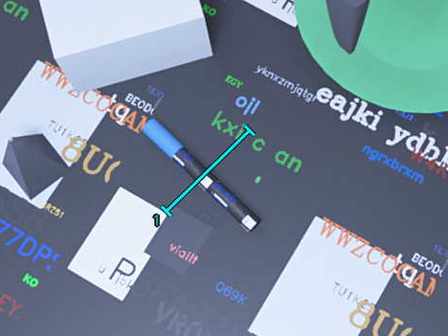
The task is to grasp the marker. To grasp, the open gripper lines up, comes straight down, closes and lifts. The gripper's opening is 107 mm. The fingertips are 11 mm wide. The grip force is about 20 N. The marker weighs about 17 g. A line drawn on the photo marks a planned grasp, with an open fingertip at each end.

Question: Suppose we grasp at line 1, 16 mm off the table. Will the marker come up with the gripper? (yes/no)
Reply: no
